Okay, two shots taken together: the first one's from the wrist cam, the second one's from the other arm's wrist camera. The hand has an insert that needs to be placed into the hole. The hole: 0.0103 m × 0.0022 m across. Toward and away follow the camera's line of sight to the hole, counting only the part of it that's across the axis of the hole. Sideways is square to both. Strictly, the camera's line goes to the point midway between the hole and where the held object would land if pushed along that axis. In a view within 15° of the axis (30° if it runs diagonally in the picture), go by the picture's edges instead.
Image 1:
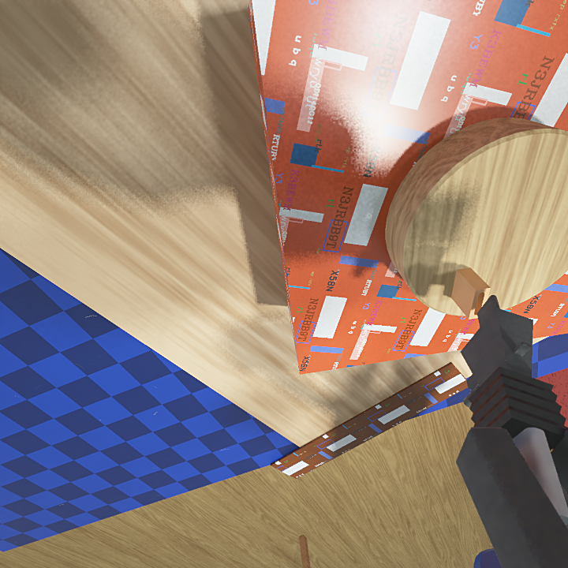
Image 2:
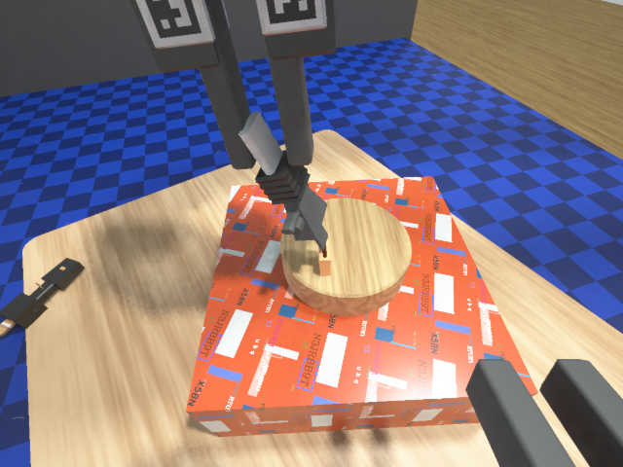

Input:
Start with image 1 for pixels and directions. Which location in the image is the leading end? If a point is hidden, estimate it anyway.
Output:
(486,305)
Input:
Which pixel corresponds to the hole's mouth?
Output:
(479,304)
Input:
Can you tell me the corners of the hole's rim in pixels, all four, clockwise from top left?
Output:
(479,293), (485,292), (479,314), (473,315)
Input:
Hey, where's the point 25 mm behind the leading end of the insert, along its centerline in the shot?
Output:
(500,359)
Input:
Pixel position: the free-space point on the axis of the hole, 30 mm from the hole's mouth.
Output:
(537,368)
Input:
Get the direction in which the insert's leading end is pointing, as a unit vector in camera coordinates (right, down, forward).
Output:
[0.28, -0.58, 0.76]
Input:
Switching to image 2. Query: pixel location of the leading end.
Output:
(324,242)
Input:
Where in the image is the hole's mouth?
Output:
(324,249)
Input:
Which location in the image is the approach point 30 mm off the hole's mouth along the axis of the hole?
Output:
(324,204)
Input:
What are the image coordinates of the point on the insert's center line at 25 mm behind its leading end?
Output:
(303,208)
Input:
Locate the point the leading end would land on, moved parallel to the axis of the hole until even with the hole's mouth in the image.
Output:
(324,246)
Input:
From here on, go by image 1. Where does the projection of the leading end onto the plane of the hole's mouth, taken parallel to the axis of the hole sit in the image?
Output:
(481,299)
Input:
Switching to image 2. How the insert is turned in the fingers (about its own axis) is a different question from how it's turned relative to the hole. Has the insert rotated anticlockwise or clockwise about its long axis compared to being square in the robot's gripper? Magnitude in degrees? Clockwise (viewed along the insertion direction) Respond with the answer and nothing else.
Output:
11° clockwise
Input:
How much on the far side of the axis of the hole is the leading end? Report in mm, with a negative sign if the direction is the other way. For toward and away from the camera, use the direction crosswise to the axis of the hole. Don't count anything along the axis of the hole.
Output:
2
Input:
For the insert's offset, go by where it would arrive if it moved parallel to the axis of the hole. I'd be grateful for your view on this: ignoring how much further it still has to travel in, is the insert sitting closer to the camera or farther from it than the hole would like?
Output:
farther
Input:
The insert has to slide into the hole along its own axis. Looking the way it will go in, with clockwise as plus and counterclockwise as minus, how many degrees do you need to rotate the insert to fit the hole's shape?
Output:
-18°
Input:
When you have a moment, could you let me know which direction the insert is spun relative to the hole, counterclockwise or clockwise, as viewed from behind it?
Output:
Clockwise
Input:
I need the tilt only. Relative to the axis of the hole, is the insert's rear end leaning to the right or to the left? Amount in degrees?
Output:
22° left
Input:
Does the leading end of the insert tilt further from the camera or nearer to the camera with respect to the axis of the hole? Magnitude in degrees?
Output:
2° further
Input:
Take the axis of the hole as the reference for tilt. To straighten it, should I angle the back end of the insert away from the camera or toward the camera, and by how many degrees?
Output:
Away from the camera, 2 degrees
